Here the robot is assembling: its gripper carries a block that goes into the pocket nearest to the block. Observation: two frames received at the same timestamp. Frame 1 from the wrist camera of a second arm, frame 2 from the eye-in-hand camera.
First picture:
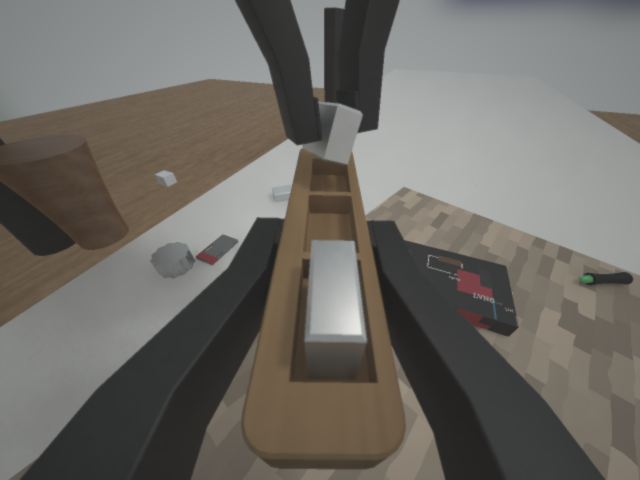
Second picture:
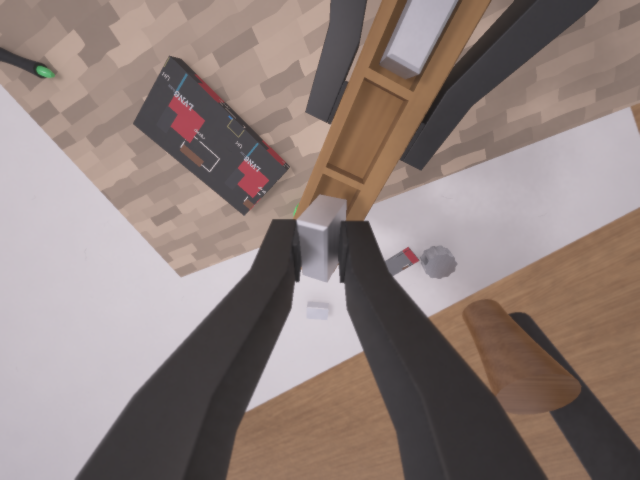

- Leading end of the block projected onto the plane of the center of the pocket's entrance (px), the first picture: (322, 174)
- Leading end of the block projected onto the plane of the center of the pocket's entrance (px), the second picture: (334, 215)
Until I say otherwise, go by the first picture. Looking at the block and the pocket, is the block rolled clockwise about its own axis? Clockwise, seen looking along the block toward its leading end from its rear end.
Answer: No
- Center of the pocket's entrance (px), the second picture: (326, 215)
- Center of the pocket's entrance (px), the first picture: (329, 173)
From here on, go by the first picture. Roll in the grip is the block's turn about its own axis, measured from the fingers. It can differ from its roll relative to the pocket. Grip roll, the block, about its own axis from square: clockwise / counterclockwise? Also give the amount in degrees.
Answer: Counterclockwise, 2°
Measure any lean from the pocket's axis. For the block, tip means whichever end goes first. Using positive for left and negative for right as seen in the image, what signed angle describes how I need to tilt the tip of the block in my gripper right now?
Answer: -14°
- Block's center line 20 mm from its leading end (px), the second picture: (313, 253)
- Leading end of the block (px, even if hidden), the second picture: (333, 224)
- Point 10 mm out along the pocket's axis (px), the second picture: (324, 224)
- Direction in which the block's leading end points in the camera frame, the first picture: [-0.27, 0.87, 0.41]
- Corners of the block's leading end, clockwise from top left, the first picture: (304, 149), (321, 153), (343, 165), (324, 161)
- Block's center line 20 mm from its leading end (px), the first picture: (334, 109)
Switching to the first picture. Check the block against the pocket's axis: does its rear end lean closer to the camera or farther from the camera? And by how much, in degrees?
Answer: Farther, 17°
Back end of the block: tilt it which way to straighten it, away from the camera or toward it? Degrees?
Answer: Toward the camera, 17°
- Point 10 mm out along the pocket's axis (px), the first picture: (330, 153)
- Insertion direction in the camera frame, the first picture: [-0.02, 0.75, 0.67]
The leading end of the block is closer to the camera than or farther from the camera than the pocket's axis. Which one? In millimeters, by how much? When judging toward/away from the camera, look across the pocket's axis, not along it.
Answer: Closer, 1.3 mm
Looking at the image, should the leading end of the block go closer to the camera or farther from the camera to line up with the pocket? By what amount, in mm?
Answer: Farther, 1.3 mm
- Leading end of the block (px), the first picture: (322, 156)
